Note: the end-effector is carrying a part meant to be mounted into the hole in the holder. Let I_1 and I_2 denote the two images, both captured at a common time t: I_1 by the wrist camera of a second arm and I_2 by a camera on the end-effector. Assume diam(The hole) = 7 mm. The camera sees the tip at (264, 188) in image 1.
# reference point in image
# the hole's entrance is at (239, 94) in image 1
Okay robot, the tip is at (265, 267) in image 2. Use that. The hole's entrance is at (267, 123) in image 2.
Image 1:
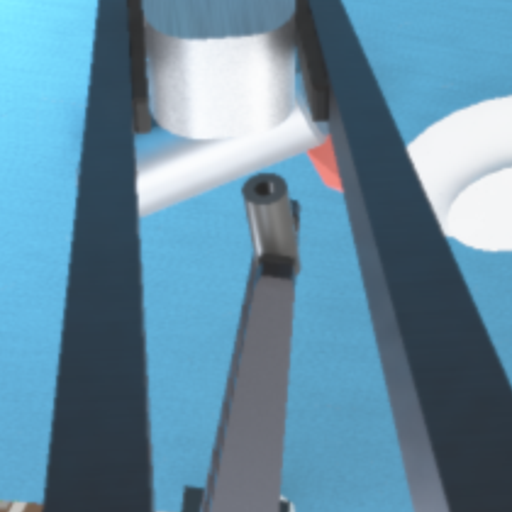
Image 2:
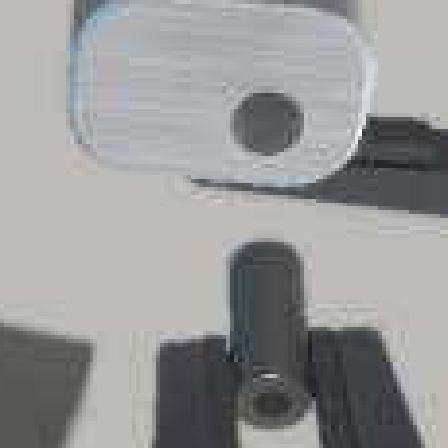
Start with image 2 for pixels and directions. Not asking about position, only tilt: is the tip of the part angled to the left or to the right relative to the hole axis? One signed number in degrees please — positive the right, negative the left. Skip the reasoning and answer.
1

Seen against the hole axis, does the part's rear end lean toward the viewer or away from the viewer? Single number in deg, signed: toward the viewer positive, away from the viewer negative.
-7

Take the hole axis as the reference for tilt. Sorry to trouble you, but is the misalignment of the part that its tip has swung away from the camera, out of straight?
No

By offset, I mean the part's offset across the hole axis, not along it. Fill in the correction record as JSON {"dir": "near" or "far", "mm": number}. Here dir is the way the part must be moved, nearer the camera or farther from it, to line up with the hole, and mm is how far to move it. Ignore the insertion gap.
{"dir": "near", "mm": 3}

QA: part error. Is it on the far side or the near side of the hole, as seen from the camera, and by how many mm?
Far side, 3 mm

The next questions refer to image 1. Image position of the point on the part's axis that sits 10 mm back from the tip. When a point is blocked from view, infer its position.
(273, 236)

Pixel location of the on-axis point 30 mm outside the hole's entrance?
(243, 247)

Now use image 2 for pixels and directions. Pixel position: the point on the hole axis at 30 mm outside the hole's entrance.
(281, 315)

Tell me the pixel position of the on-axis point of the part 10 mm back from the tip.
(269, 346)

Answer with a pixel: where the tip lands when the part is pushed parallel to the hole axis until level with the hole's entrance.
(257, 152)

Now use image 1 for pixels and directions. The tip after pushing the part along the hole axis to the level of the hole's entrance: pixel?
(263, 90)
